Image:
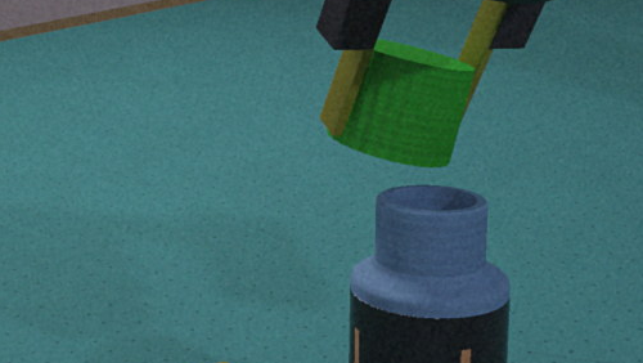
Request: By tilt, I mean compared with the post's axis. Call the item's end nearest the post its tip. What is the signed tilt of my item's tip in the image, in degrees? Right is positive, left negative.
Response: -13.2°
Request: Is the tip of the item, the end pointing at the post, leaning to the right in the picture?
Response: No
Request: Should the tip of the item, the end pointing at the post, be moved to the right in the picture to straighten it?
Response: Yes
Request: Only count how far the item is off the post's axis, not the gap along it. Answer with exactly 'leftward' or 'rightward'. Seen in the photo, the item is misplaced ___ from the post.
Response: leftward
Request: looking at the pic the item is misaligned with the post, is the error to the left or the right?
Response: to the left
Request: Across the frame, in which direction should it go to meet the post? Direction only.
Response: right
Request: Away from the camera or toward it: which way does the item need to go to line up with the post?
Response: toward
